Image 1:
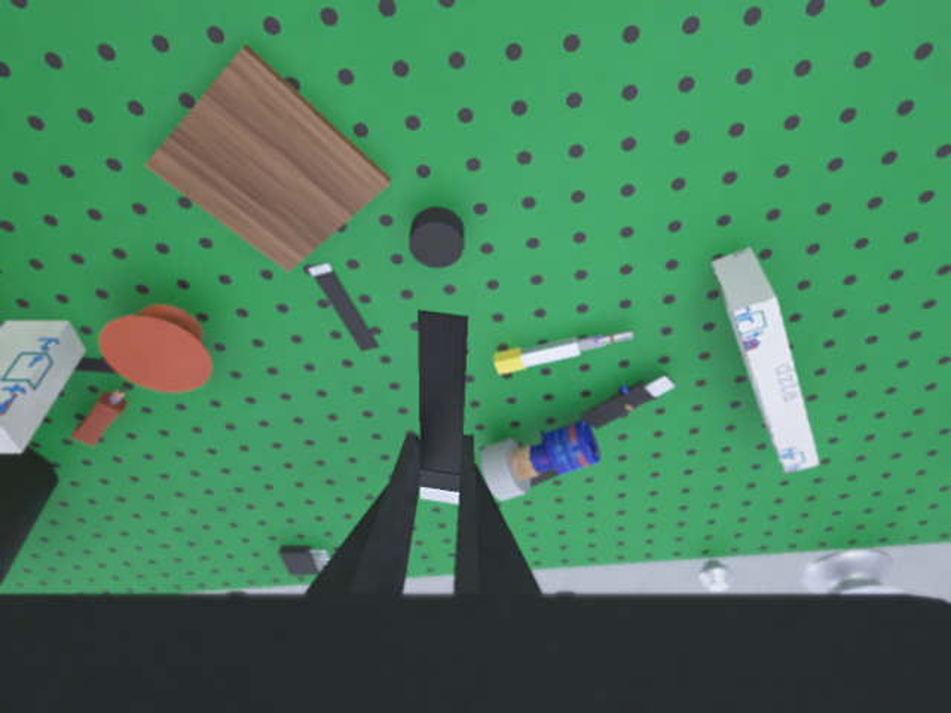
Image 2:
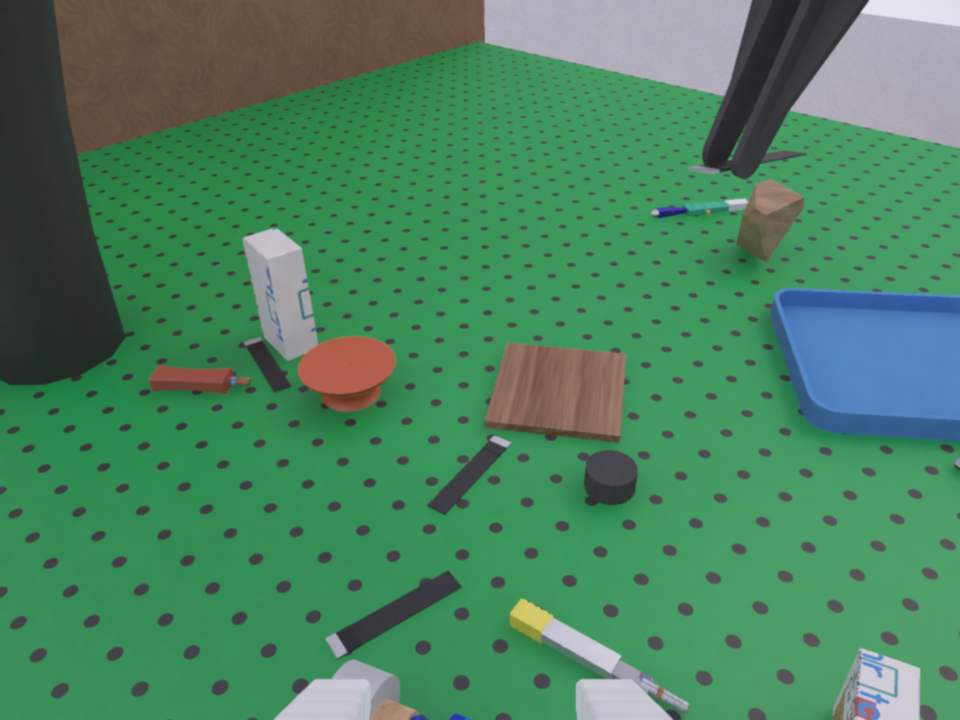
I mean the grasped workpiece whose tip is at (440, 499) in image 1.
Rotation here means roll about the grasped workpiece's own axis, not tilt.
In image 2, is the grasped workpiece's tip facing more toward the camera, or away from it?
Toward
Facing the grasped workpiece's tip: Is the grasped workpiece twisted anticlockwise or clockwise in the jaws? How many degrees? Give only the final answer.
9° anticlockwise
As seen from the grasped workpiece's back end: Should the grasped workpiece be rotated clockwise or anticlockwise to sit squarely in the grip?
Anticlockwise
